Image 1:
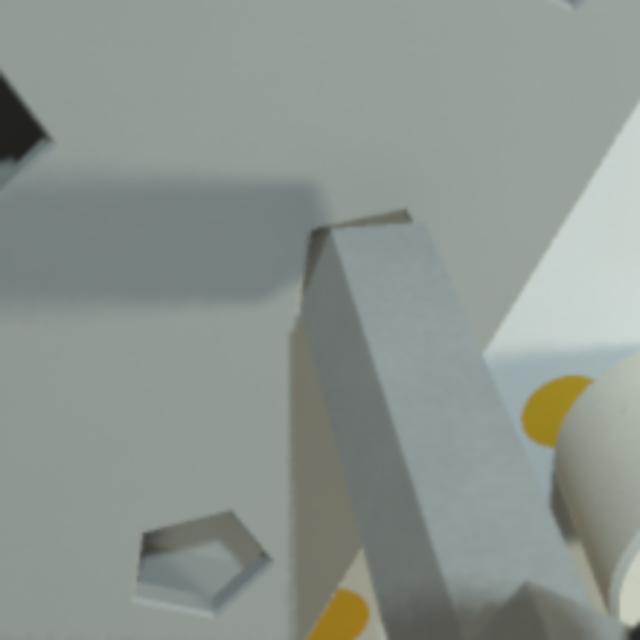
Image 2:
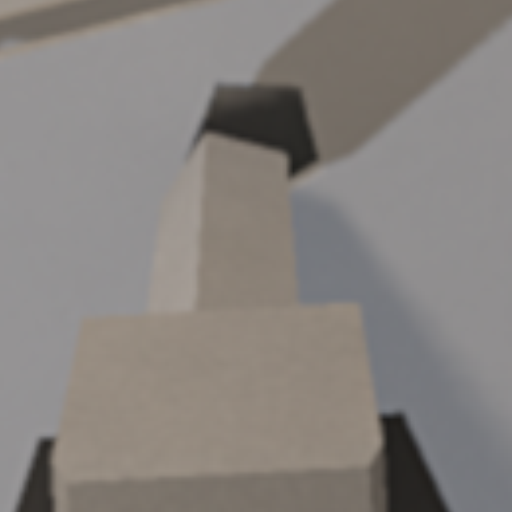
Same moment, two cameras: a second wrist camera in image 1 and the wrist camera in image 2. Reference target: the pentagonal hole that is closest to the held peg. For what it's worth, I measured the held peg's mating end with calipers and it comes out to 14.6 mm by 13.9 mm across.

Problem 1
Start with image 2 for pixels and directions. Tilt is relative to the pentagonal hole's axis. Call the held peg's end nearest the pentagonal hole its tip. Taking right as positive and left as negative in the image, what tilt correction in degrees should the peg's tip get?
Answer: -2°

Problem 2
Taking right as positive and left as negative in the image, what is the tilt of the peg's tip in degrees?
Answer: 2°

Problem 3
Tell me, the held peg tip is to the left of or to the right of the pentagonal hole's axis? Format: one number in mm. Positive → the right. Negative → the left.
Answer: -3.5

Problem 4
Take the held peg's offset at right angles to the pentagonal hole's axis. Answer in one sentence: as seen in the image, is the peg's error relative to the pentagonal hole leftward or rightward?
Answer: Its error is leftward.

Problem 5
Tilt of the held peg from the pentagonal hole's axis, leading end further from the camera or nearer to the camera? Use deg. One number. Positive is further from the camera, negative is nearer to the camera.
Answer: 1

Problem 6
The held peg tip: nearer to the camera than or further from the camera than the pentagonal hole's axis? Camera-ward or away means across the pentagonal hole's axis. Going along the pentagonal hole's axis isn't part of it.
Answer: Further

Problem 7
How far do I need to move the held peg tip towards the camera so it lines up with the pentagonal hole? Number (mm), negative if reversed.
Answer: 2.9

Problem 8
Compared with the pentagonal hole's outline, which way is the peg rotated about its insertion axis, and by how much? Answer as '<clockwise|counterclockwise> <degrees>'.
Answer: clockwise 11

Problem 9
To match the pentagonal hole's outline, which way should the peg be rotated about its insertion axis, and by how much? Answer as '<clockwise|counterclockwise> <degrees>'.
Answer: counterclockwise 11
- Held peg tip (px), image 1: [376, 280]
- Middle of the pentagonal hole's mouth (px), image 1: [367, 273]
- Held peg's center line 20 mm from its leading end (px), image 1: [419, 403]
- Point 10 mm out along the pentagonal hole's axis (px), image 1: [382, 329]
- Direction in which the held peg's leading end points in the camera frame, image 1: [-0.32, -0.45, 0.83]
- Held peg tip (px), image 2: [231, 198]
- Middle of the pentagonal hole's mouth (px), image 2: [256, 143]
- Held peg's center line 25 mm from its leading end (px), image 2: [230, 287]
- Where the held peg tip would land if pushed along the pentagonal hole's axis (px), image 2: [228, 172]
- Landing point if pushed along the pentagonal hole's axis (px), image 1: [364, 237]
